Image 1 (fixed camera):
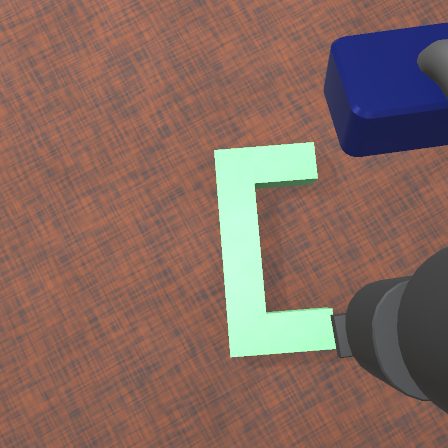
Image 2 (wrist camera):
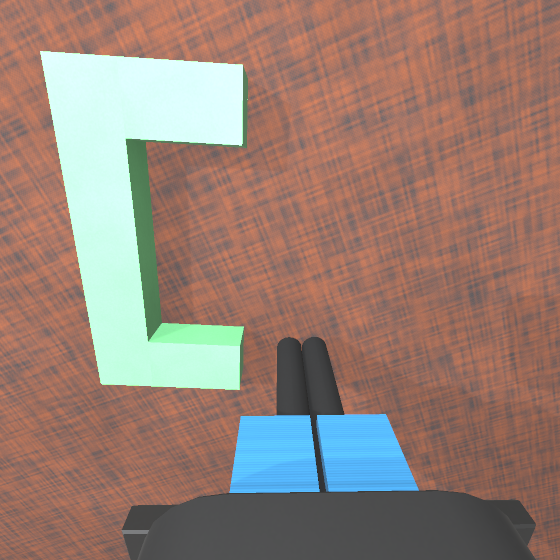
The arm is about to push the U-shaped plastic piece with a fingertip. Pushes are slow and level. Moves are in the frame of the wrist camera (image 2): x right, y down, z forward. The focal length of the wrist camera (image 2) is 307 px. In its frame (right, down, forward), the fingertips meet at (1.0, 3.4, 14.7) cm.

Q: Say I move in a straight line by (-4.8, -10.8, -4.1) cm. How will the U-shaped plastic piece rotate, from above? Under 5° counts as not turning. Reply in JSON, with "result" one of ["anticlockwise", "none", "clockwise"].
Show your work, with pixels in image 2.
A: The push goes from (301, 350) to (169, 63).
In image 2, it goes mostly up.
The center of mass is at (147, 246).
The push's line passes right of the center of mass.
Pushing up, right of the center of mass, turns it counterclockwise.
Answer: {"result": "anticlockwise"}

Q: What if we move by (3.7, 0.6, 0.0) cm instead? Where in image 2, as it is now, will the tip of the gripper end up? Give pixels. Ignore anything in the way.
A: (378, 363)

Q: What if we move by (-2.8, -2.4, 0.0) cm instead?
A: (242, 300)
